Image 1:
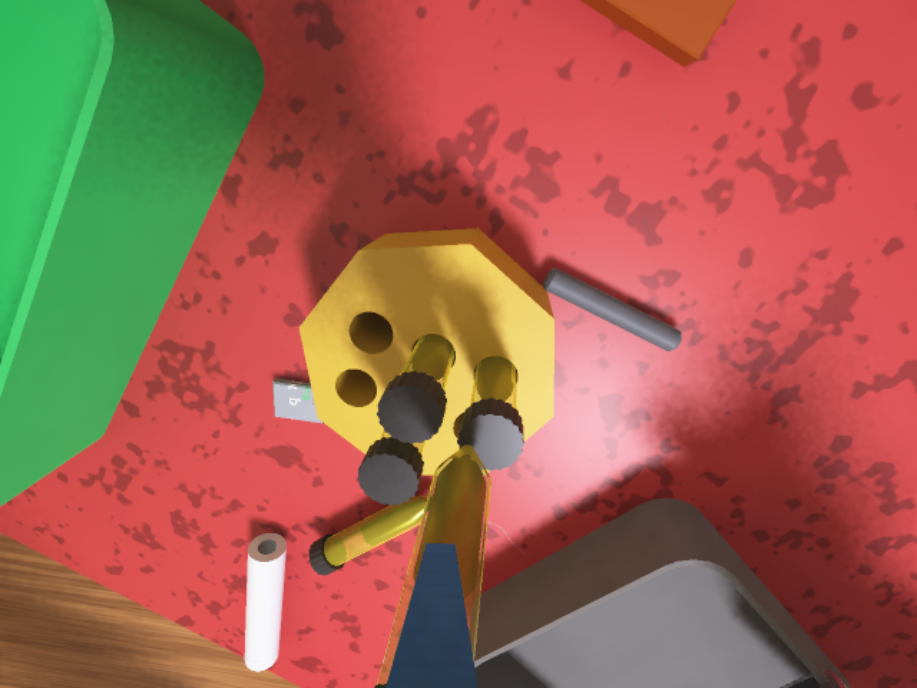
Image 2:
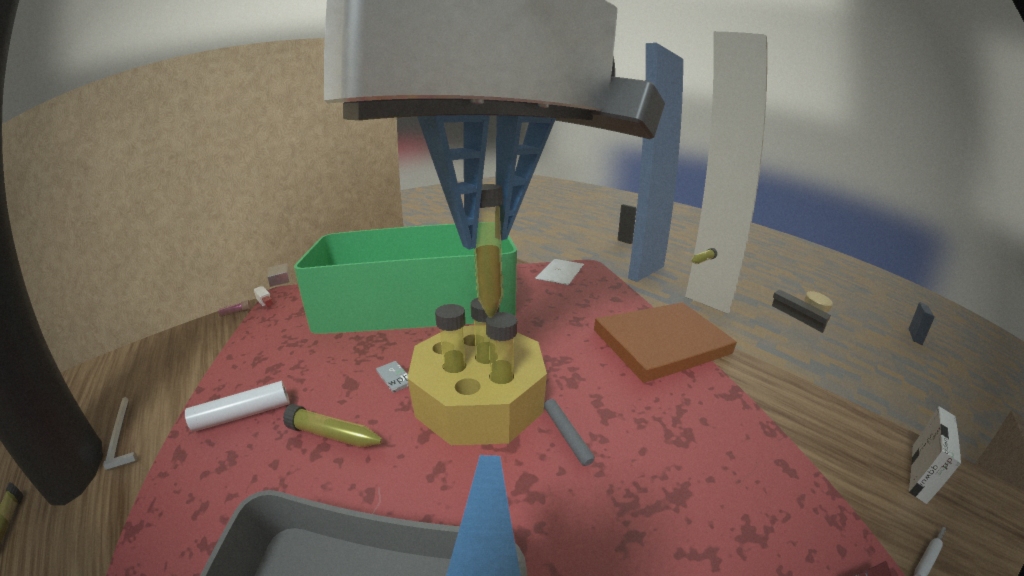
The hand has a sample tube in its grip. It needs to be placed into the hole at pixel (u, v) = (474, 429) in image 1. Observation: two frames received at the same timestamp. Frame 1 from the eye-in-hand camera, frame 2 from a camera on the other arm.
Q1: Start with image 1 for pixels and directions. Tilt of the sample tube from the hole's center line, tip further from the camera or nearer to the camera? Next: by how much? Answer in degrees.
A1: 2° nearer

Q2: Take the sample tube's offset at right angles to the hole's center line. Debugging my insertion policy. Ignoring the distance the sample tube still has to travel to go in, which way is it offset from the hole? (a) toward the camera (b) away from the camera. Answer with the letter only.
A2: a

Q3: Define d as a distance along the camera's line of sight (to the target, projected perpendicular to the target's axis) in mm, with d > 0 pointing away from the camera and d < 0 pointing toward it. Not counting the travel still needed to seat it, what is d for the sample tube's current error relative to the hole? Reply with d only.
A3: -16.7
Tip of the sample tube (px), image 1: (467, 450)
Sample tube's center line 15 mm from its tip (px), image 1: (459, 494)
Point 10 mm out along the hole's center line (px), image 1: (471, 447)
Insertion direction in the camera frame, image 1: [0.11, -0.37, 0.92]
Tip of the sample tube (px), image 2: (491, 316)
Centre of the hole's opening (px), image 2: (467, 386)
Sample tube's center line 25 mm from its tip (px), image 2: (488, 269)
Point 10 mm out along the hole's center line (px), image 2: (466, 371)
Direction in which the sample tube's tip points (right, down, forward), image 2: [0.03, 0.90, 0.44]
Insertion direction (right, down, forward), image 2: [0.00, 0.90, 0.44]
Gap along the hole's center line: 35.7 mm
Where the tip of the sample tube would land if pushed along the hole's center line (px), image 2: (492, 373)
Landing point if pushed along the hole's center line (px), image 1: (478, 381)

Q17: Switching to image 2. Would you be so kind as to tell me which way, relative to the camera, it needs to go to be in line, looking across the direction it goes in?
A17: Toward the camera

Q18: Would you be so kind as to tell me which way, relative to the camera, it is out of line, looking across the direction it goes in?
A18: Away from the camera

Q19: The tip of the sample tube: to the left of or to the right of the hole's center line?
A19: Right

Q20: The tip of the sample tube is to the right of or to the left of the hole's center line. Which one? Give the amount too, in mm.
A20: 13.4 mm right

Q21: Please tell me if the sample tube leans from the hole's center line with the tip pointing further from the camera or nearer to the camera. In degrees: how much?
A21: 0°
